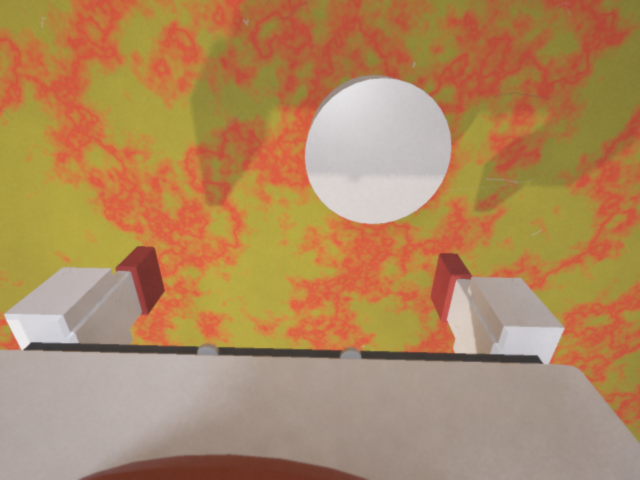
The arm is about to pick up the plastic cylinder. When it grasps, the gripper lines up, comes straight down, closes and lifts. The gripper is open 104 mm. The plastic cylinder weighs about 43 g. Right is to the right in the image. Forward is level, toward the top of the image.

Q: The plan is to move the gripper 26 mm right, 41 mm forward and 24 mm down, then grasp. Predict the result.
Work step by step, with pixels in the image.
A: Open fingertips: (231, 145) and (501, 151)
Their height above the table: 9 mm
Way in: clear.
The fingers overlap it by 15 mm from their tips.
Width at the pads: 49 mm
Once gripped, the pads press on it head-on.
Weight: about 43 g
Center of mass: (373, 149), 1 mm horizontally from the middle of where it's gripped
The pads can hold that.
Answer: It's held firmly, and lifts cleanly.

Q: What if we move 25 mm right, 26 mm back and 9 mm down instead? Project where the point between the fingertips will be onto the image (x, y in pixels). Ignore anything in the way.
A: (357, 313)

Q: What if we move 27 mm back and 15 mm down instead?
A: (301, 305)
